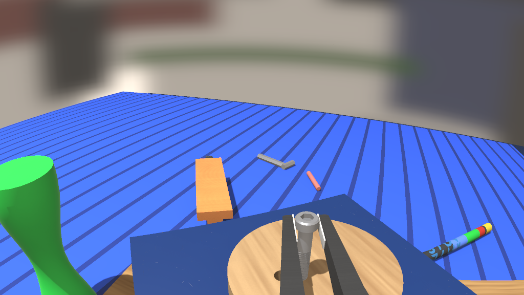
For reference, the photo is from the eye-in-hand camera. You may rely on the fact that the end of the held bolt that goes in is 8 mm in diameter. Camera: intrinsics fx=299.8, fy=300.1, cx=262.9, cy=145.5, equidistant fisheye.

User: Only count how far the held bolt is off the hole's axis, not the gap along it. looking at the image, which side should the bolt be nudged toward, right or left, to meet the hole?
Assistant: left
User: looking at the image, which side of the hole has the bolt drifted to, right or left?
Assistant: right
